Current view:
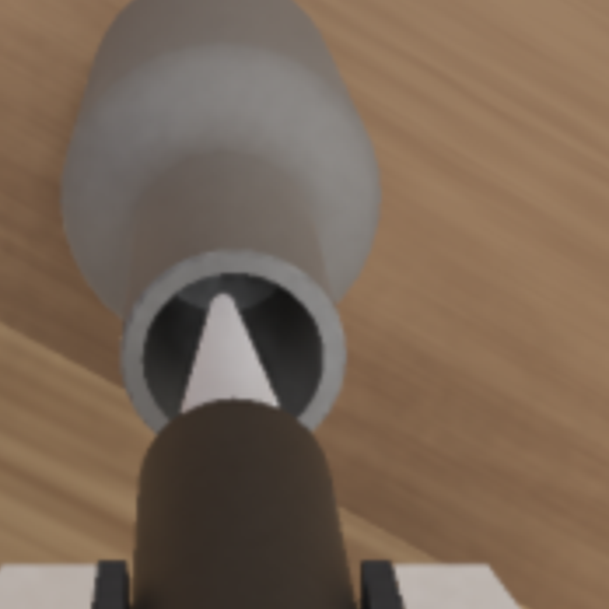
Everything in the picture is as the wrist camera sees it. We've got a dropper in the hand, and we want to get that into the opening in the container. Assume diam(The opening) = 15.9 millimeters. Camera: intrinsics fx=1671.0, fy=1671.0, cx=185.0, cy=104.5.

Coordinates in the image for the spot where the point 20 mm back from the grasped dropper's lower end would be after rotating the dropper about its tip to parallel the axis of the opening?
[228, 393]
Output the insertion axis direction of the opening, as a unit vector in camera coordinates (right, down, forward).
[0.00, -0.21, 0.98]
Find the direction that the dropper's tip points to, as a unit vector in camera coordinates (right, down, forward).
[0.00, -0.21, 0.98]
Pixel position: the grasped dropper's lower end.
[222, 304]
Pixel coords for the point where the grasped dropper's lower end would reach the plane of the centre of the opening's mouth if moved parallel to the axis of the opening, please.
[222, 300]
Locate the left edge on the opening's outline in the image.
[142, 365]
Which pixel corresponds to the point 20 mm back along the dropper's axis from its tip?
[228, 393]
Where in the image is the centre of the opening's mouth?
[233, 359]
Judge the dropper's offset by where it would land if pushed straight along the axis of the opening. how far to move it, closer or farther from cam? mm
farther, 5.4 mm
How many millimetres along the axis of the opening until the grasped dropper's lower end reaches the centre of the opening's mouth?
1.1 mm
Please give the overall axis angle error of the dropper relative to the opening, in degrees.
0
